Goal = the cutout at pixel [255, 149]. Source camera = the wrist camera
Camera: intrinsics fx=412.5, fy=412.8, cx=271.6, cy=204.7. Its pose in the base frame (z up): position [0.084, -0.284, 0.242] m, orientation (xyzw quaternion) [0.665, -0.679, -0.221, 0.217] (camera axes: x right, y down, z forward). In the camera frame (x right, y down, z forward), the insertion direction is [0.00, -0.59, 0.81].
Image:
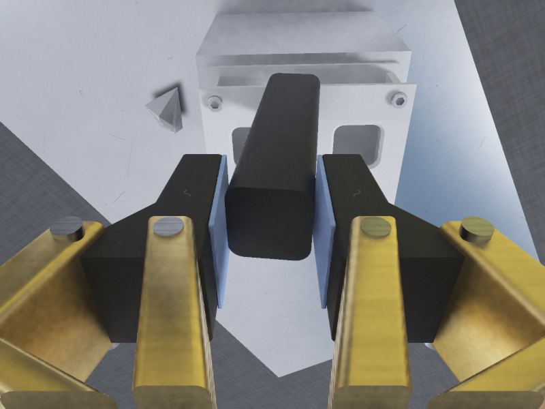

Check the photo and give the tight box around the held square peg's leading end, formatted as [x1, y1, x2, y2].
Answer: [268, 72, 320, 124]
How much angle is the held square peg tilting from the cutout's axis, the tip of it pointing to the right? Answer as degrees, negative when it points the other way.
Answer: 6
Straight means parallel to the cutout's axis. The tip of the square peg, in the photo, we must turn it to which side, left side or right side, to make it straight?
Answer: left
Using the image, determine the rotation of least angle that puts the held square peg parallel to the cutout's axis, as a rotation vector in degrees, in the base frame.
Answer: [6, -2, 0]
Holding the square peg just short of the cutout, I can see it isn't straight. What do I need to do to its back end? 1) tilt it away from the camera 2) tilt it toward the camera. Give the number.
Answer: 1
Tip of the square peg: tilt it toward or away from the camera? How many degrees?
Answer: Toward, 2°
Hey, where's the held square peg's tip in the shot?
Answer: (293, 99)
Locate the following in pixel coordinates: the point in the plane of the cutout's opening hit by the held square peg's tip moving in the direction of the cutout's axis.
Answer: (293, 95)
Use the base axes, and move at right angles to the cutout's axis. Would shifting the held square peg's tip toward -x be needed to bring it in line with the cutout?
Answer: Yes
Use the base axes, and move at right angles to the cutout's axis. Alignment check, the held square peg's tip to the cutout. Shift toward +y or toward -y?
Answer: +y
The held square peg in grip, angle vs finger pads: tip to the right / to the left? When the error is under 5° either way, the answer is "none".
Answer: Right
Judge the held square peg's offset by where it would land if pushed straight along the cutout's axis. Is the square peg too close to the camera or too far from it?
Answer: Too close
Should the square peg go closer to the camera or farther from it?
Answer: Farther
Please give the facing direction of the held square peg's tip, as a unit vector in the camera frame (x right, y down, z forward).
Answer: [0.11, -0.56, 0.82]
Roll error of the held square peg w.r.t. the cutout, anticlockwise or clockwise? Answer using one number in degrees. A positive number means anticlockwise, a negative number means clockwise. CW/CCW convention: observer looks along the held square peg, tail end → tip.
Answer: -1
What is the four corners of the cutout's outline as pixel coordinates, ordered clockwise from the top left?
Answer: (230, 128), (278, 127), (279, 169), (234, 169)
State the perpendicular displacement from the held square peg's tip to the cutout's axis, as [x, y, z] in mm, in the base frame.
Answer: [-21.5, 14.3, 0.0]
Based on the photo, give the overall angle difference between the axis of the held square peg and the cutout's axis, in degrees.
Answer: 7°
